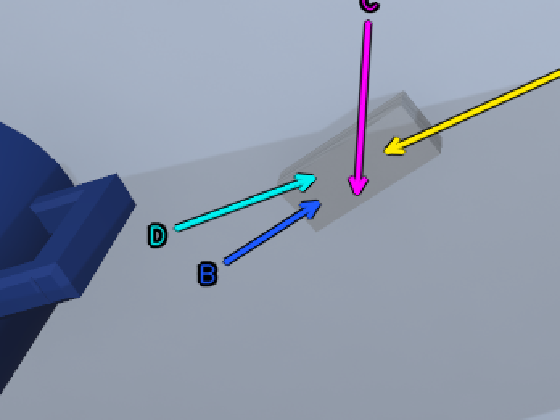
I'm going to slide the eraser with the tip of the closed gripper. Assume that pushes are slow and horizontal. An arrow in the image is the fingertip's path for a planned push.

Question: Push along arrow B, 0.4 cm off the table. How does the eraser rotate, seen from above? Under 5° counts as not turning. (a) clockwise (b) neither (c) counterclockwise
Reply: b
